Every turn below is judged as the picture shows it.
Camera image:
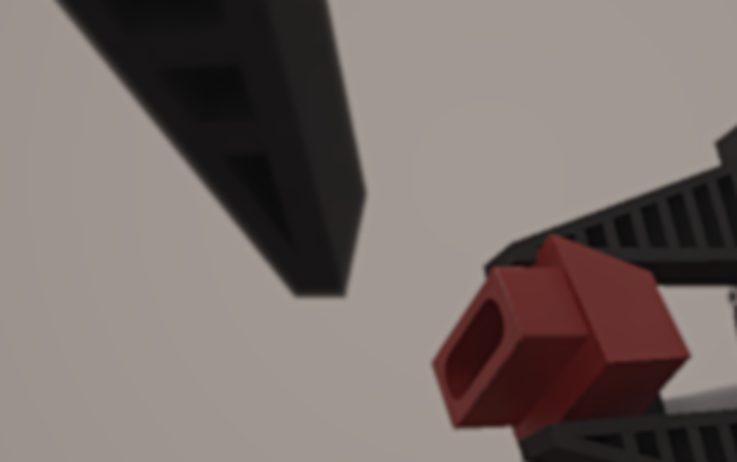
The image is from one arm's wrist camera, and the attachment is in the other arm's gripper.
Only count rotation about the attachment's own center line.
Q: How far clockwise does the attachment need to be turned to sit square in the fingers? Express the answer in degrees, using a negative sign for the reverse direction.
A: +17
